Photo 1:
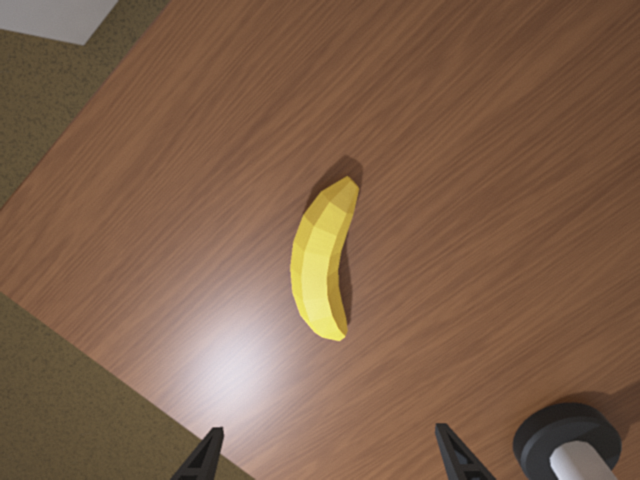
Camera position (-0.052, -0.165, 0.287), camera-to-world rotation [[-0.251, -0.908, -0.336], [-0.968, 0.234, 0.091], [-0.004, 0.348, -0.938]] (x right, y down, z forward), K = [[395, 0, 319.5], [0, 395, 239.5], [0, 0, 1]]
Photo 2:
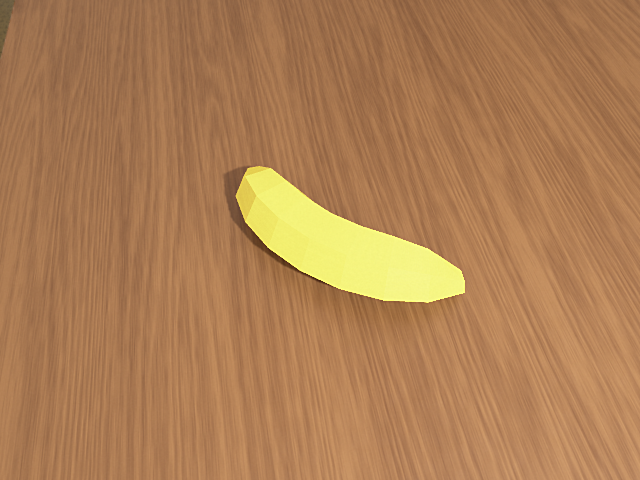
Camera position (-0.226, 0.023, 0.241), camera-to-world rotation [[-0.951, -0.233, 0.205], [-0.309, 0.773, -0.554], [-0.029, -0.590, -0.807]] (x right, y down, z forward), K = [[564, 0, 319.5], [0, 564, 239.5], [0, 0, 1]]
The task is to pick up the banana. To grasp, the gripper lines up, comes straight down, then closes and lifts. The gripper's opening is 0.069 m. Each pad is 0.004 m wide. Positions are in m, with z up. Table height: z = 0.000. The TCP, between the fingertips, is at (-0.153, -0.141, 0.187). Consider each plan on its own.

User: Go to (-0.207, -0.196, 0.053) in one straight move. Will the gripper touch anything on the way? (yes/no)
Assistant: no

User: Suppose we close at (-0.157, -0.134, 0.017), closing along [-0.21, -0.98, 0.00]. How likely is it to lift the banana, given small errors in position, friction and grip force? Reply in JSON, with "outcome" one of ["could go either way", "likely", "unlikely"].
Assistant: {"outcome": "could go either way"}

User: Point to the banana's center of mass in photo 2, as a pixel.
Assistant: (328, 238)

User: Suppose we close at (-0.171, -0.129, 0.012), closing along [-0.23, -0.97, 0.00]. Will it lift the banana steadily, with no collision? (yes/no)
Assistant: yes

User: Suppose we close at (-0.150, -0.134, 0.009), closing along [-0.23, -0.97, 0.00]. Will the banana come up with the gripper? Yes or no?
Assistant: Yes
